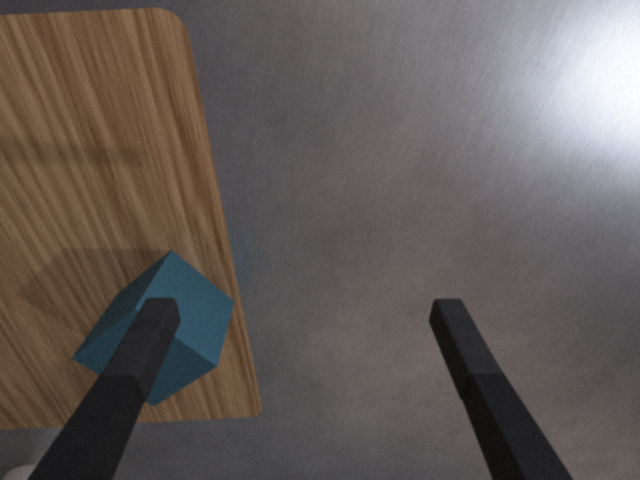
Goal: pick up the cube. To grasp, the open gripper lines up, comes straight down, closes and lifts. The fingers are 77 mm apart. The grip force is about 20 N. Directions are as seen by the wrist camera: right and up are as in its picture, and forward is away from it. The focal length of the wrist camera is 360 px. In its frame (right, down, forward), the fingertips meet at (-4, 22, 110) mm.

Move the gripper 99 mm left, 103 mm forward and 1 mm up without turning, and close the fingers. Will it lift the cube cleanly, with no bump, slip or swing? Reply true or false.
false

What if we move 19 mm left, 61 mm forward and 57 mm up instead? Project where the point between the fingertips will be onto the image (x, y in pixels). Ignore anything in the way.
(272, 166)

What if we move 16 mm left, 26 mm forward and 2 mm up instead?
(265, 290)

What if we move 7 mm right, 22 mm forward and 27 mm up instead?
(328, 224)

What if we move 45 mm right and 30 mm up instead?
(454, 210)

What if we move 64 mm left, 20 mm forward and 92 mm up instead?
(131, 45)

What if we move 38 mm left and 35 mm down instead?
(182, 422)

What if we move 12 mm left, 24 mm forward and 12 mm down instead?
(276, 329)

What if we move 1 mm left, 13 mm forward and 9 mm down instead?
(306, 328)
